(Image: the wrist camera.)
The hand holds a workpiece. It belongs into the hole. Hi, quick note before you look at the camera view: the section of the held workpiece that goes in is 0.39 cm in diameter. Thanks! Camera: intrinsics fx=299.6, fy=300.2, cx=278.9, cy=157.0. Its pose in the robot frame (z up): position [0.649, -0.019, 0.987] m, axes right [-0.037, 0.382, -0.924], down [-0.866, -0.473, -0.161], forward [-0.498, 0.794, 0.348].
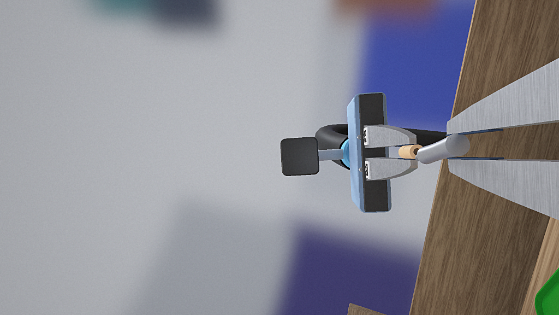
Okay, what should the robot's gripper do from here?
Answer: Swing the workpiece's back end 7 degrees down in the image, pivoting on its tip. Shift the workpiece 3 mm up in the image and 2 mm farther from the camera. Then slide it straight in.
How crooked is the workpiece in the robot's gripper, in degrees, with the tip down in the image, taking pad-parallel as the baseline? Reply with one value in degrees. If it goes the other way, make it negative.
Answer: 7
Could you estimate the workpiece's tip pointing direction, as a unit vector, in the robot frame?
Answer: [-0.59, 0.78, 0.21]
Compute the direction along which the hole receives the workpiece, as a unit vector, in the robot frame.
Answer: [-0.49, 0.84, 0.25]
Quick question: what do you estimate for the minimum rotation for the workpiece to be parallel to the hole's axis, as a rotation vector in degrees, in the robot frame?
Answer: [1, 3, -7]
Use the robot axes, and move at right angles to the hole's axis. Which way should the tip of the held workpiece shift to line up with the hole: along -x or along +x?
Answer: +x
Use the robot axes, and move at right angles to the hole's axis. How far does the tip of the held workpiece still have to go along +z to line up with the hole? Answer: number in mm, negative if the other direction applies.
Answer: -1
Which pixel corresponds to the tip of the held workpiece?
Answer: (418,157)
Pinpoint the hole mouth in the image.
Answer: (417,151)
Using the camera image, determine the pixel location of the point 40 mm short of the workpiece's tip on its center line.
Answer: (449,147)
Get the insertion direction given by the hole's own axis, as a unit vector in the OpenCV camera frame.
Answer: [0.11, -0.01, 0.99]
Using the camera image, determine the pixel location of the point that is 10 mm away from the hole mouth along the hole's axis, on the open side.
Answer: (423,151)
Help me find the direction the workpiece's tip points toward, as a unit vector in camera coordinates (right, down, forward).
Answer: [0.13, 0.11, 0.99]
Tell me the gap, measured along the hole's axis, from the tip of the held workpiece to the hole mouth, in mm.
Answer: 7 mm
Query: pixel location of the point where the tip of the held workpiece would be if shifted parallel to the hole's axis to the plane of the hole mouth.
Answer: (414,157)
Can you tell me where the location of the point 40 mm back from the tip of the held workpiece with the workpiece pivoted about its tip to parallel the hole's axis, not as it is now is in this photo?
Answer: (451,159)
